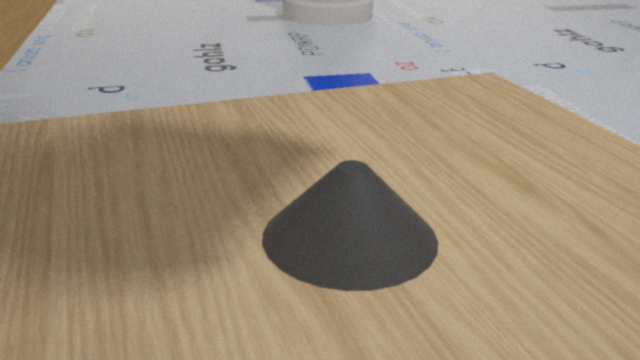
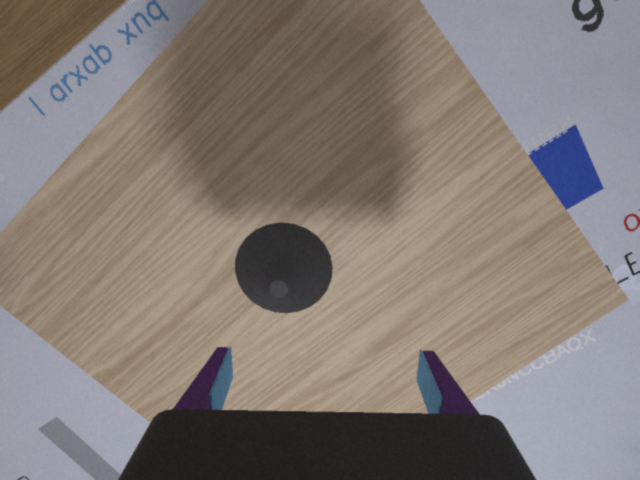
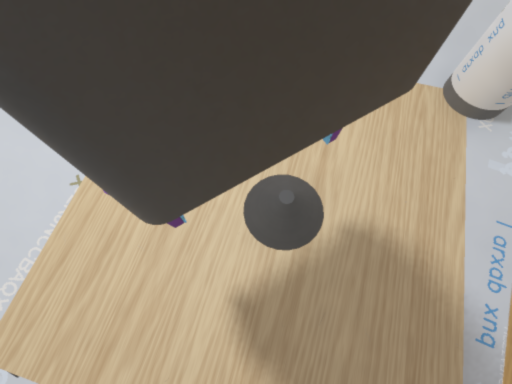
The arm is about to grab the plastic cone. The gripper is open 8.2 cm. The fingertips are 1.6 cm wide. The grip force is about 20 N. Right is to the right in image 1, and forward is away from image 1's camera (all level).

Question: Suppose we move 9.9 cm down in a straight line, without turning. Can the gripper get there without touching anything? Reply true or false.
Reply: false
